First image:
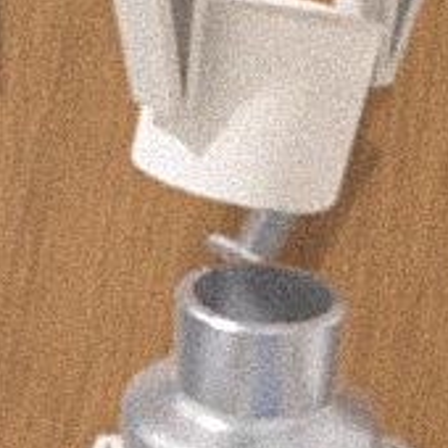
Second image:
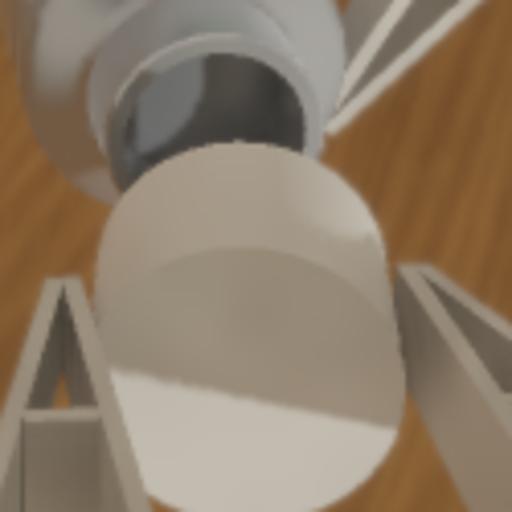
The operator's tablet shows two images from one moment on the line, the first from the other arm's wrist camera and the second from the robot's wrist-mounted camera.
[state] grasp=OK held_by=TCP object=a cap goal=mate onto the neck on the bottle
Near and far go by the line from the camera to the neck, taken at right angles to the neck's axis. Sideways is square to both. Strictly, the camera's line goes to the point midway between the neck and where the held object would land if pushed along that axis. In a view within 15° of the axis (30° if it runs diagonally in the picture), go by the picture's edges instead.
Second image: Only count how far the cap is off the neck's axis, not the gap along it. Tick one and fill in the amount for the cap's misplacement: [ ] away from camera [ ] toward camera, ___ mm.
Away from camera, 6.8 mm

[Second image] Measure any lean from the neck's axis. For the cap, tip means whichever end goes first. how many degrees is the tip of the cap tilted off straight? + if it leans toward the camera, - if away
-5°

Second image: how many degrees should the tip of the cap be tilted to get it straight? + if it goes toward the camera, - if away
+5°

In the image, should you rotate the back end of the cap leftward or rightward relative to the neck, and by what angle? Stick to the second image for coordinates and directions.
Rightward, 10°

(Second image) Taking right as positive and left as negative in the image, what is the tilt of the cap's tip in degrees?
10°

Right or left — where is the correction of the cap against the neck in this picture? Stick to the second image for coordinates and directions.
Right

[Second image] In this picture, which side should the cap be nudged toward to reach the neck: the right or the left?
It should be nudged toward the right.
